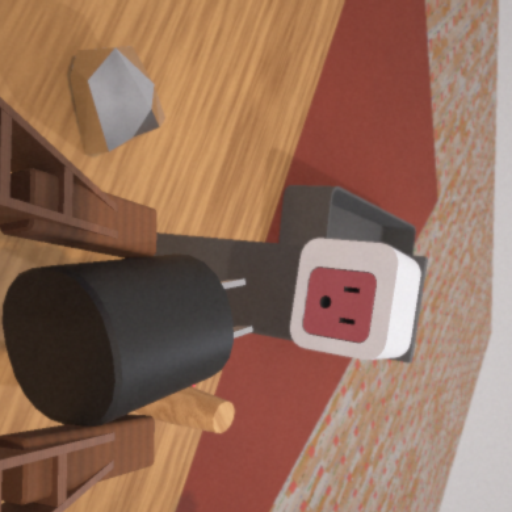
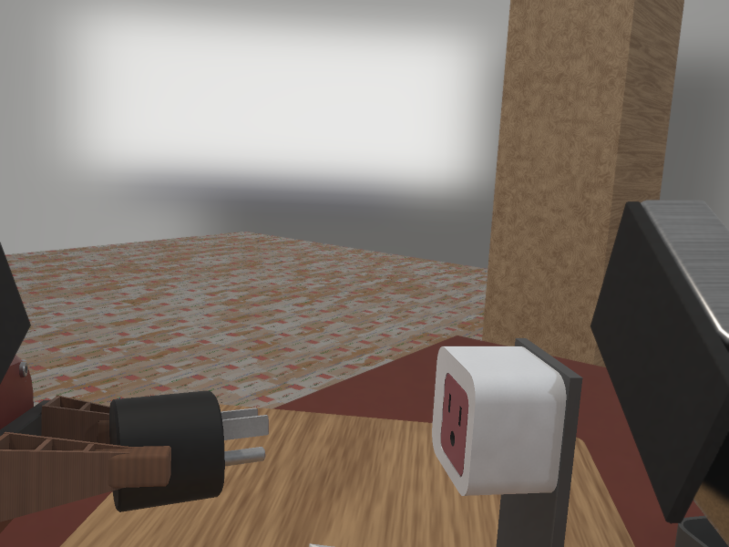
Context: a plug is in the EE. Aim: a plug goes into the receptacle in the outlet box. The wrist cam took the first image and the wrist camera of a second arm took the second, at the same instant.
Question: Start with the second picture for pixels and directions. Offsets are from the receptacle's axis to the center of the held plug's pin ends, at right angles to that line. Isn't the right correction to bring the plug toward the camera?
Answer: No
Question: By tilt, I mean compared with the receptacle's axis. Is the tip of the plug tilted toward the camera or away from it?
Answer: away
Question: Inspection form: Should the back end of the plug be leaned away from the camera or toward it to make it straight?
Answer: The back end should be leaned 13° away from the camera.
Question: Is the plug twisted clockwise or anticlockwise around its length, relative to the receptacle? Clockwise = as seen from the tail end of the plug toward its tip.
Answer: Anticlockwise
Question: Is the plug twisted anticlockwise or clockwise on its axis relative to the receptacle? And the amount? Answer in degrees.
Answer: 10 degrees anticlockwise
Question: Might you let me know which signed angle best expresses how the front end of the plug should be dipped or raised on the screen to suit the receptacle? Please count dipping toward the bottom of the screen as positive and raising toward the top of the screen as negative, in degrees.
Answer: +6°
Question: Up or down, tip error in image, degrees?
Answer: Up 6°
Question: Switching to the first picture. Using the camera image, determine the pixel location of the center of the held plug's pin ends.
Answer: (225, 306)
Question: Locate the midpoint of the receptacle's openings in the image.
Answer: (338, 303)
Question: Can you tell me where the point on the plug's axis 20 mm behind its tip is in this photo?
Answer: (169, 320)
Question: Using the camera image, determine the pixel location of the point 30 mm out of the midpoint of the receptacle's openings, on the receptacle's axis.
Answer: (301, 297)
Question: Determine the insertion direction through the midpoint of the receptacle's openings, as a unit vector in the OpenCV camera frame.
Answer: [0.41, 0.05, 0.91]
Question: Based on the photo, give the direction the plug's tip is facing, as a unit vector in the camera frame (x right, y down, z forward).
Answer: [0.44, -0.19, 0.88]
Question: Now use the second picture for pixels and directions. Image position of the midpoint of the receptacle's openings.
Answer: (453, 423)
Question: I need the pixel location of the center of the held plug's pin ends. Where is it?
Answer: (263, 436)
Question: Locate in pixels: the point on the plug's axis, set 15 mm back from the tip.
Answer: (218, 441)
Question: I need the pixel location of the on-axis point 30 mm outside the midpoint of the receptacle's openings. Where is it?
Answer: (371, 424)
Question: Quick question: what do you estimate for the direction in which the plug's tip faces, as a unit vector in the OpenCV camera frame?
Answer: [0.91, -0.03, 0.41]
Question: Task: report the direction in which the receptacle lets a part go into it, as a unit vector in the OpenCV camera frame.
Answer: [0.98, 0.02, 0.18]
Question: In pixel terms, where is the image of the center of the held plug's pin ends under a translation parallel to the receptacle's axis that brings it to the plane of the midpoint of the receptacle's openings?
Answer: (458, 432)
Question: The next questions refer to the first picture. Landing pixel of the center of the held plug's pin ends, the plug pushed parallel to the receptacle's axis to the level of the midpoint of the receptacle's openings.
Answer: (334, 318)
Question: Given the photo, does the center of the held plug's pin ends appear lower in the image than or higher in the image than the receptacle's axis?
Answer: Lower
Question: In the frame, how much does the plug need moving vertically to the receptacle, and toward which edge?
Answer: 6.1 mm, toward the top edge
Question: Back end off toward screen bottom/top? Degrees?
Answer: Toward screen bottom, 14°
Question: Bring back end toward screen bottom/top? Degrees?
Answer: Toward screen top, 14°
